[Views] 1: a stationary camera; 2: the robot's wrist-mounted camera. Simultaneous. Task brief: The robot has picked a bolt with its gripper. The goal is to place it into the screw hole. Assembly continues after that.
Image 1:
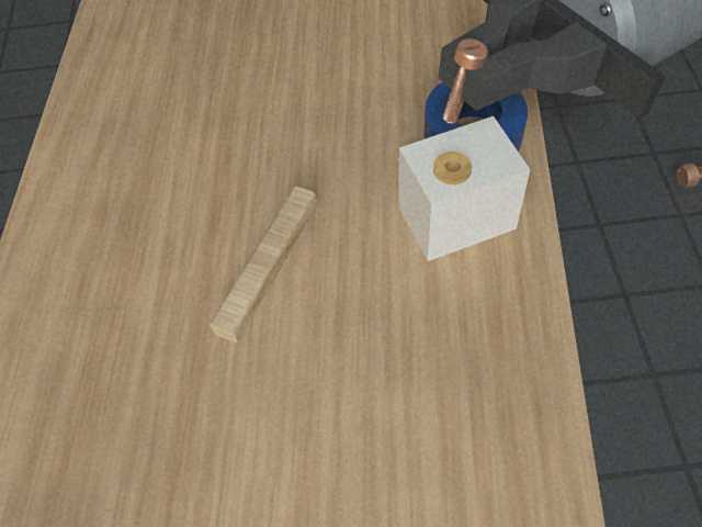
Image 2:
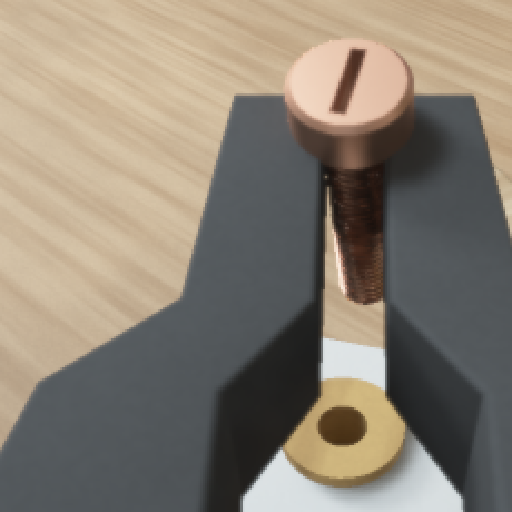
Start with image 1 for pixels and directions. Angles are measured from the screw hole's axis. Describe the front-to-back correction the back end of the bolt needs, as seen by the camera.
Leaning toward the camera
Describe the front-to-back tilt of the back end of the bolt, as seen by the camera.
Leaning away from the camera
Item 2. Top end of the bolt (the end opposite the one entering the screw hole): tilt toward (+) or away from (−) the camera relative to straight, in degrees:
-5°
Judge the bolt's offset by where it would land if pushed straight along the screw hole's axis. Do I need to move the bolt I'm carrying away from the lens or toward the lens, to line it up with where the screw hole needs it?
I need to move it toward the lens.
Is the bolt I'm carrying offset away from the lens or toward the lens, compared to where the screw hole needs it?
It's offset away from the lens.
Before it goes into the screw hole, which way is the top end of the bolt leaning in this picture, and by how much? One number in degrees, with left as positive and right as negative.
-10°
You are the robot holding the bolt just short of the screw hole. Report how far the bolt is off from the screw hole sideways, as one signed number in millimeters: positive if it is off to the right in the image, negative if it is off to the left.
-3 mm
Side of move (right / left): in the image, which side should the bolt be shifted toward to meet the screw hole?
Right
